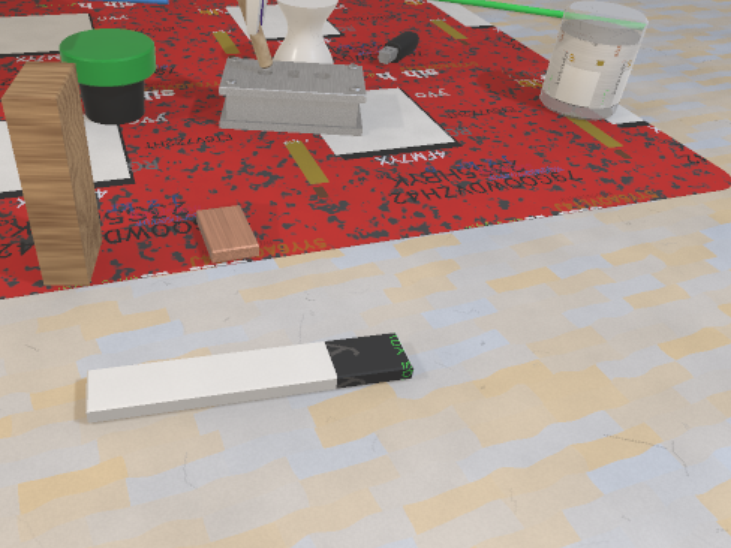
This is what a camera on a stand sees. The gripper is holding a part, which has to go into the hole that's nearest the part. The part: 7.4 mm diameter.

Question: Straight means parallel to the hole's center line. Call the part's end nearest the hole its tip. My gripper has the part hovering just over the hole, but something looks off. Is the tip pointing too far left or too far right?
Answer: Too far right.

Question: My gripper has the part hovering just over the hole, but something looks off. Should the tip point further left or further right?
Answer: Further left.
